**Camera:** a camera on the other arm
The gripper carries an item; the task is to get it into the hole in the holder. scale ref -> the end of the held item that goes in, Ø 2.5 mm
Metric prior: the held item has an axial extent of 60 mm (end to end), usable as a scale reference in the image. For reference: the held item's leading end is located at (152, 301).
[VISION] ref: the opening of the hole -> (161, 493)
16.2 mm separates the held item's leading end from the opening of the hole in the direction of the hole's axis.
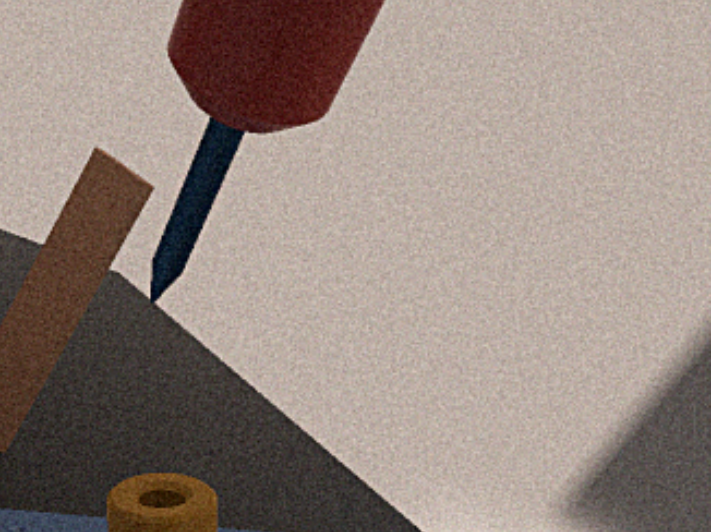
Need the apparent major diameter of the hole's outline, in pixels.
48 px
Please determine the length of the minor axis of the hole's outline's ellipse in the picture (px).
21 px
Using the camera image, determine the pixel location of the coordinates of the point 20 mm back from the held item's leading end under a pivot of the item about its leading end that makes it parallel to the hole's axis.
(148, 19)
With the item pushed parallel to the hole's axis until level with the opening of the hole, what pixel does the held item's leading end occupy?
(155, 488)
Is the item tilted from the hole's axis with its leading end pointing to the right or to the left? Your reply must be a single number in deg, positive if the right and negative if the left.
-19
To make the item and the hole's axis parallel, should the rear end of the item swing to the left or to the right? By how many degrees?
left, 19°
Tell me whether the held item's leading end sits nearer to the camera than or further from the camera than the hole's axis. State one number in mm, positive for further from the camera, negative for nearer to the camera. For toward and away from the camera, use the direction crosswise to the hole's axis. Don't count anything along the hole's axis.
+1.1
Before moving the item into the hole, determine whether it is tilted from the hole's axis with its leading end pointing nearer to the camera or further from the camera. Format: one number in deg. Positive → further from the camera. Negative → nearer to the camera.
+28
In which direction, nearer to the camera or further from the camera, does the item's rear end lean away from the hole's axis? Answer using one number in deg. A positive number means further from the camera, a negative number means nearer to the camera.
-28
